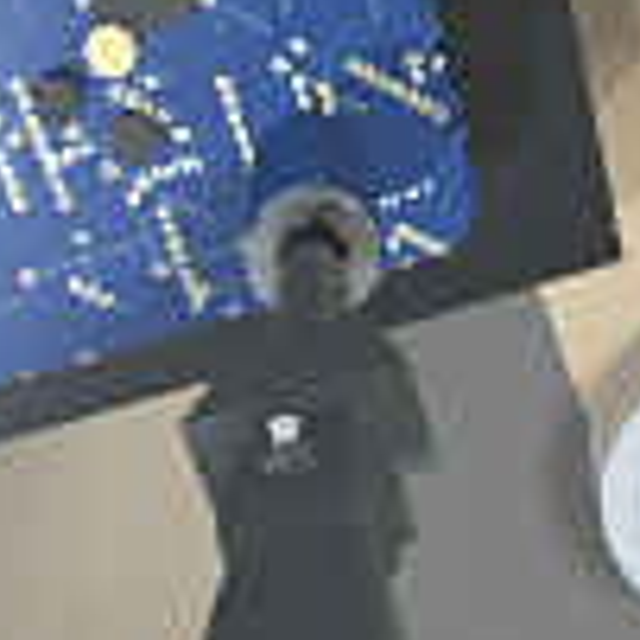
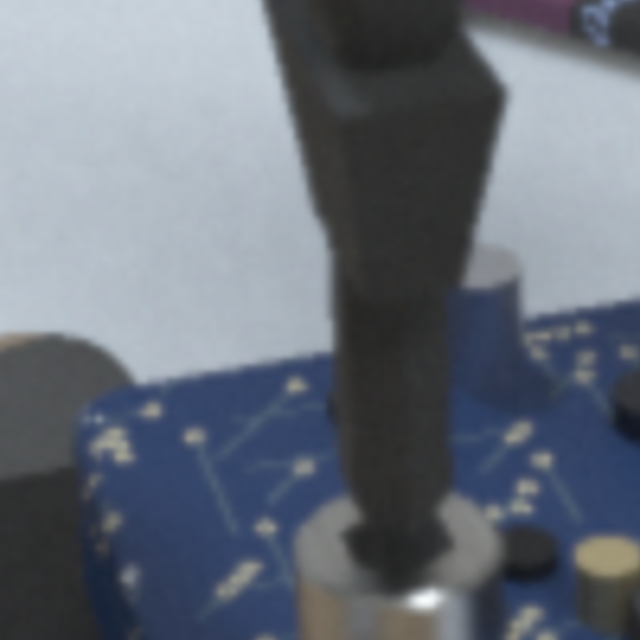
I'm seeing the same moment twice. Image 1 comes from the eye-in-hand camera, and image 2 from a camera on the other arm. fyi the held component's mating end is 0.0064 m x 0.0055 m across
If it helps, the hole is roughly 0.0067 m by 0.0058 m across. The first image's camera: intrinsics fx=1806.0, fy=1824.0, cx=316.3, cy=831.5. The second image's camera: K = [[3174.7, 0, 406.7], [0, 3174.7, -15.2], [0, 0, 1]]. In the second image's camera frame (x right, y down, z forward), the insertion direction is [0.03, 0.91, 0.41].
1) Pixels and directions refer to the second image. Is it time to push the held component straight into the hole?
Yes. It's lined up and straight, so guide it straight in.

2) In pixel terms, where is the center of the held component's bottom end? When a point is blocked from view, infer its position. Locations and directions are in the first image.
x=311, y=268

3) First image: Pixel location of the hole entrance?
x=312, y=257

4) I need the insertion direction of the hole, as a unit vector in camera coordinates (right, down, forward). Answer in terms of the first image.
[0.00, -0.67, 0.75]

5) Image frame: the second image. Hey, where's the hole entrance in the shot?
x=397, y=540

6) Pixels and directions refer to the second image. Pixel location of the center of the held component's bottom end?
x=397, y=508

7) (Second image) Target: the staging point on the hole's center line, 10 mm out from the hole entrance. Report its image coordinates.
x=392, y=381

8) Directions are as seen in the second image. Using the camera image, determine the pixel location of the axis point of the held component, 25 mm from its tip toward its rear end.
x=380, y=93

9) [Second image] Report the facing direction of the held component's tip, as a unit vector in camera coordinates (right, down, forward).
[0.03, 0.91, 0.41]

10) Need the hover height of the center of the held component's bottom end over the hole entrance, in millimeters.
2.0 mm

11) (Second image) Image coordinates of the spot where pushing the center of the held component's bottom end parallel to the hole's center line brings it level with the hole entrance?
x=398, y=539

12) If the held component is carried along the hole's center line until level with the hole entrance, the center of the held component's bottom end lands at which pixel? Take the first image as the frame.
x=312, y=257
